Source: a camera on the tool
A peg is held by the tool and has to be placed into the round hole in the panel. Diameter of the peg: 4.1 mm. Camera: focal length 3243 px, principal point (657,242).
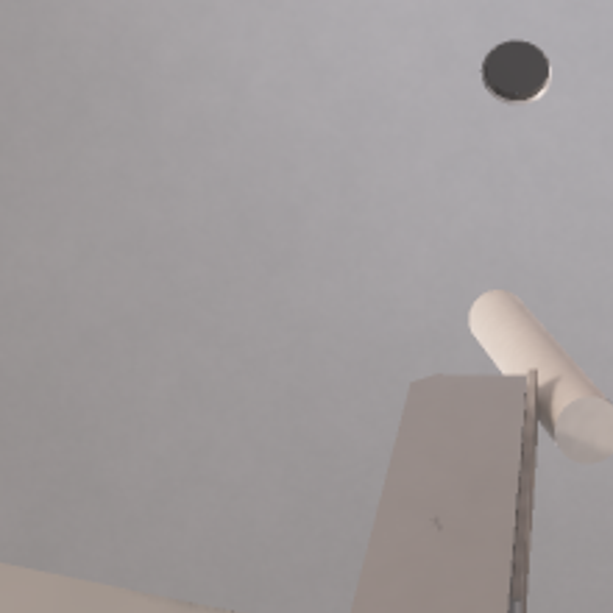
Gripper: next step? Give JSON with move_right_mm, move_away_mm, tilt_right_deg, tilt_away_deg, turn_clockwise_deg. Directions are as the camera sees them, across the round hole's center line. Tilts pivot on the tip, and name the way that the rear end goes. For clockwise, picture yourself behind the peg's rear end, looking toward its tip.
{"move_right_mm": -0.3, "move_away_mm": -2.5, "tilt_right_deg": -9, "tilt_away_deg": 18, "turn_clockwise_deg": 0}
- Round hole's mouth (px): (516,72)
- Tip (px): (497,318)
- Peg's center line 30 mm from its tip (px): (571,408)
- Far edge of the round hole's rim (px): (513,102)
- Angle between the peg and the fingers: 21°
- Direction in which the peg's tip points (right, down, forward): [-0.20, -0.16, 0.97]
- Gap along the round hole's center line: 3.68 cm
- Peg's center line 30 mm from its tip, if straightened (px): (476,549)
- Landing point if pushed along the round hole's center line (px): (518,101)
